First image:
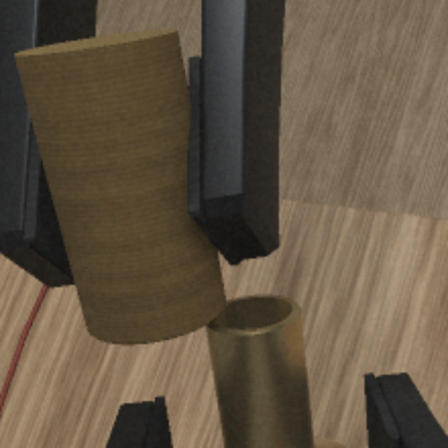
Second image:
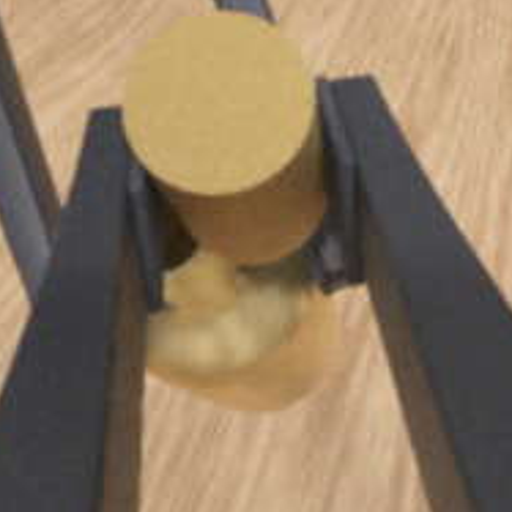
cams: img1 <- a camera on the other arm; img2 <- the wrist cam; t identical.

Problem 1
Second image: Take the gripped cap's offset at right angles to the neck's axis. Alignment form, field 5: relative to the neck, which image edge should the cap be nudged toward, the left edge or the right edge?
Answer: Left edge

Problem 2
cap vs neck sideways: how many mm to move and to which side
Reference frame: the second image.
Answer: 10.0 mm, left

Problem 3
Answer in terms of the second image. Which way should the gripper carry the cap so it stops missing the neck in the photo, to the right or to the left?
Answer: It should carry it to the left.

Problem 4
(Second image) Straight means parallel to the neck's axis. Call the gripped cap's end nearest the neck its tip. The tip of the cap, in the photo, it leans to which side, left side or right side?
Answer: left

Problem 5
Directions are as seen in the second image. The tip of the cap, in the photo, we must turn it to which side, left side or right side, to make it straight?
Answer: right

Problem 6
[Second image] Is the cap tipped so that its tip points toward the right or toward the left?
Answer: Its tip points toward the left.

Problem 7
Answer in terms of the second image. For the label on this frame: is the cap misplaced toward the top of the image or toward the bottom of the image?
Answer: Top

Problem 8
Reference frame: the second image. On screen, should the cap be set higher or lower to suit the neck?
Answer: lower
